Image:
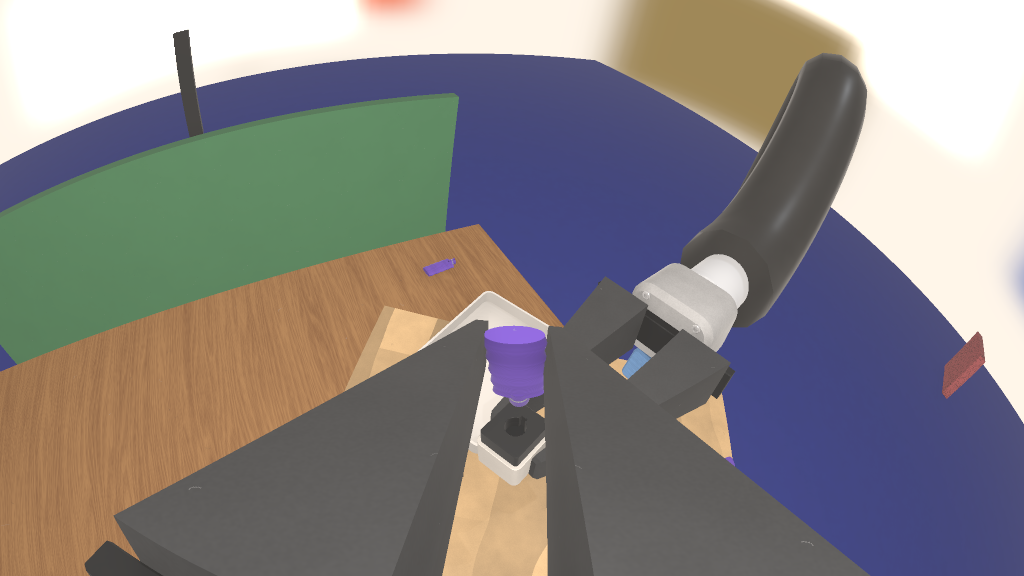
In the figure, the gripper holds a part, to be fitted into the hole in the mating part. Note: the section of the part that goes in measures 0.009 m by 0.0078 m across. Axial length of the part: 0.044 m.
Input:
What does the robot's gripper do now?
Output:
Swing the part's rear end 3.7° to the right and 10.9° further from the camera, pivoting on its leading end. Roll it 36.8° clockwise, as seen from its rear end. Shift the part 1 mm to the left and 6 mm nearer to the camera. Then slide it straight in.
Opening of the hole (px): (515, 426)
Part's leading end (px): (519, 397)
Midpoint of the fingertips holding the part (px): (516, 345)
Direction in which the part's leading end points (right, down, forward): [0.05, 0.63, 0.78]
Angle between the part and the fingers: 53.1°
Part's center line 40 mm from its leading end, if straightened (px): (525, 321)
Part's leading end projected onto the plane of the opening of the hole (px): (517, 413)
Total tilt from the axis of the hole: 11.5°
